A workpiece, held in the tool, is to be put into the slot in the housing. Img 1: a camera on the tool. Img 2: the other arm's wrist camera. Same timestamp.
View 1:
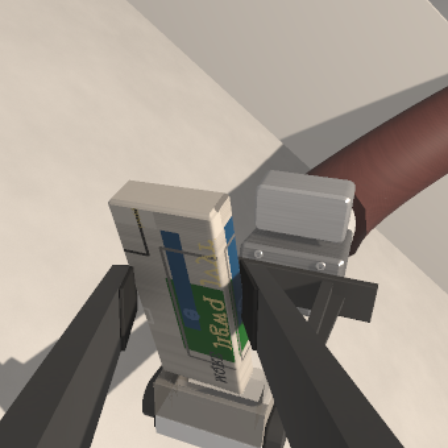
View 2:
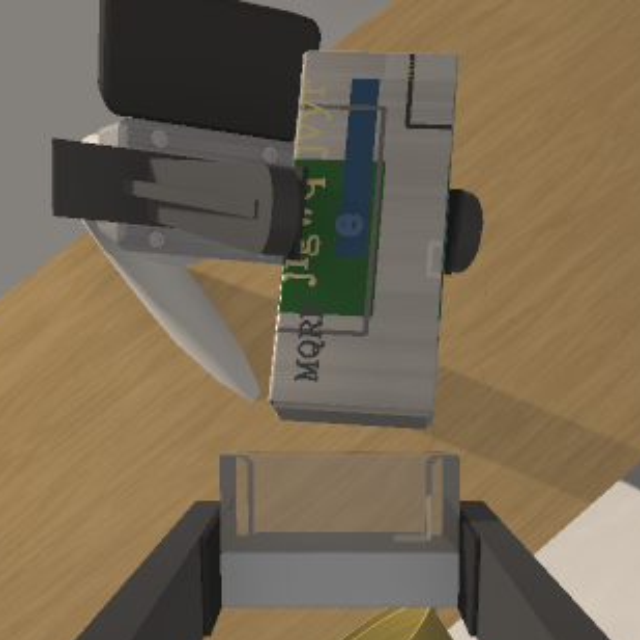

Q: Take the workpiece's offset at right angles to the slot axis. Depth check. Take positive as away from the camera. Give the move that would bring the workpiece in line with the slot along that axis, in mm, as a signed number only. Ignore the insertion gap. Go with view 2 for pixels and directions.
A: -4
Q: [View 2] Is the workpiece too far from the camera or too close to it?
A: Too far from the camera, by 4 mm.
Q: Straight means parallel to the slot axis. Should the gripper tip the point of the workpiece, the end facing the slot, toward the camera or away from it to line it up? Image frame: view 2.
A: Away from it
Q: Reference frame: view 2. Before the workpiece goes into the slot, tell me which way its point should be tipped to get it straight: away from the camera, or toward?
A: Away
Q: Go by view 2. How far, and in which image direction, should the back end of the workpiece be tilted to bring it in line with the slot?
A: 5° to the left
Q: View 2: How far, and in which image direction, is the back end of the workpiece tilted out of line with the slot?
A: 5° to the right
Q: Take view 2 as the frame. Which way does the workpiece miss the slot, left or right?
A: right
